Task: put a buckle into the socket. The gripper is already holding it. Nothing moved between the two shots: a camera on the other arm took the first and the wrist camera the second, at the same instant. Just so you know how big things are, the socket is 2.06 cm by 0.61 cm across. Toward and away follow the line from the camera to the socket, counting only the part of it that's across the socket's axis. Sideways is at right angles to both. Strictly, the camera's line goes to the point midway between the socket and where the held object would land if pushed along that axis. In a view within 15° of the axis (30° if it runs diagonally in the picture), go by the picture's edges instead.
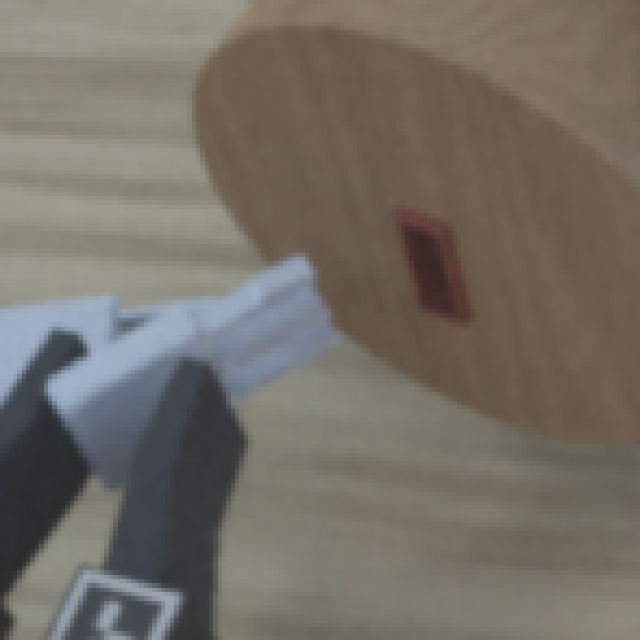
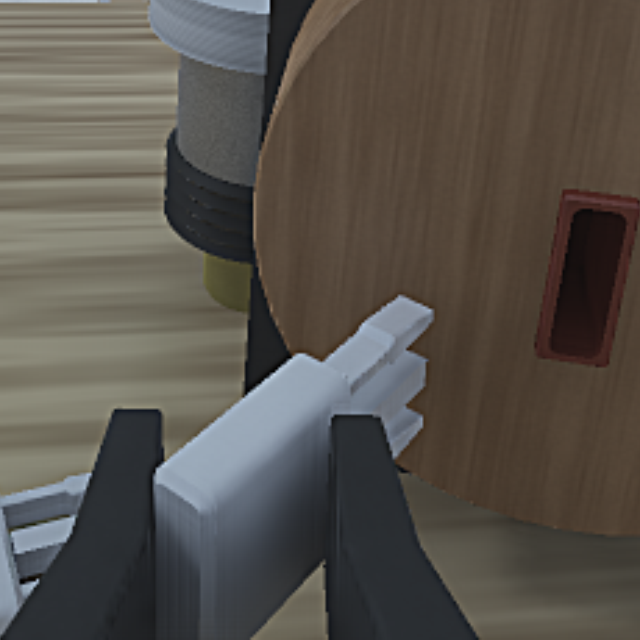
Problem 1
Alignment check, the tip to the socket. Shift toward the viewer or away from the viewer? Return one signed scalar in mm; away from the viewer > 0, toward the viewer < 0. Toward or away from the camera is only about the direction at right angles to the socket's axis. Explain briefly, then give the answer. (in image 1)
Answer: Image 1: tip at (320, 299), socket at (430, 273)
Image 2: tip at (410, 362), socket at (586, 285)
Let g be the gap along the axis, d the offset away from image 1's camera, and s the offset to the right in image 1
s ≈ -11.2 mm
In image 1 it looks 12.3 mm out along the axis: 0.89 g + 0.46 d + 0.01 s = 12.3
In image 2 it looks -22.0 mm across the axis (right is positive): -0.73 d + 0.68 s = -22.0
Solving: g = 3.8 mm, d = 19.7 mm
=> -19.7

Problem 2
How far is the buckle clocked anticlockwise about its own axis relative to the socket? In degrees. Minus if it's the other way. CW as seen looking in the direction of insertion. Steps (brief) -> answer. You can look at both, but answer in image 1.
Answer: Across its tip, its midline runs from (313, 289) to (327, 308)
Matched to the socket, that would run from (313, 289) to (327, 309)
So it's rolled about 2° anticlockwise
=> 2

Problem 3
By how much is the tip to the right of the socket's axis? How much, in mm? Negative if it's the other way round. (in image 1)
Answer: -11.2

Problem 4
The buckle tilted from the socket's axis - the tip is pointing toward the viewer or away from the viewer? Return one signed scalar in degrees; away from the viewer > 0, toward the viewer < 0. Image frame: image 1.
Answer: -15

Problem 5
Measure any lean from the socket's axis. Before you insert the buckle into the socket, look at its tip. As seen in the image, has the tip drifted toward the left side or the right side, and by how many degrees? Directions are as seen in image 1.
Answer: The right side, 26 degrees

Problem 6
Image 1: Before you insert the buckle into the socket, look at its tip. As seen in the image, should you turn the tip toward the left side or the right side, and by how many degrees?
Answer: The left side, 26 degrees
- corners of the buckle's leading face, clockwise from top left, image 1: (300, 253), (314, 272), (339, 343), (326, 324)
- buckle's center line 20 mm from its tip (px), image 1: (205, 365)
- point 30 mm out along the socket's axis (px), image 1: (321, 438)
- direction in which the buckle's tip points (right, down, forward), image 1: [0.82, -0.49, 0.29]
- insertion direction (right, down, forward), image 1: [0.43, -0.76, 0.49]
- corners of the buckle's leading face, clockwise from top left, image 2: (399, 294), (433, 310), (422, 428), (389, 411)
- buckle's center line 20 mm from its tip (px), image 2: (315, 453)
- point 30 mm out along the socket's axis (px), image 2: (624, 476)
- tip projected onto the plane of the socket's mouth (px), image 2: (411, 342)
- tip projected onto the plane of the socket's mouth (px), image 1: (333, 280)

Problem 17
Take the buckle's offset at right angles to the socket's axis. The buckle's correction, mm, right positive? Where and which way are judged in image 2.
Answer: 21.2 mm
